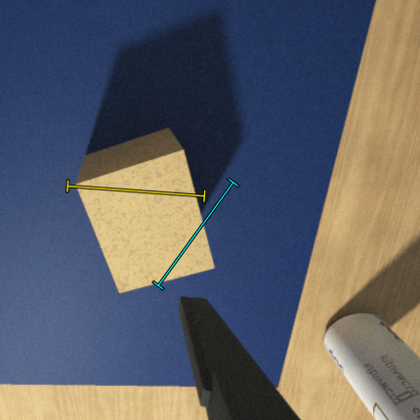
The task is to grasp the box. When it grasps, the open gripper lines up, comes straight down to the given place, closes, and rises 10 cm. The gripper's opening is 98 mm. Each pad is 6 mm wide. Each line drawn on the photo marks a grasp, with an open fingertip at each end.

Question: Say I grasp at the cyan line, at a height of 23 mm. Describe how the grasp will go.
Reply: It slips out as the fingers close.
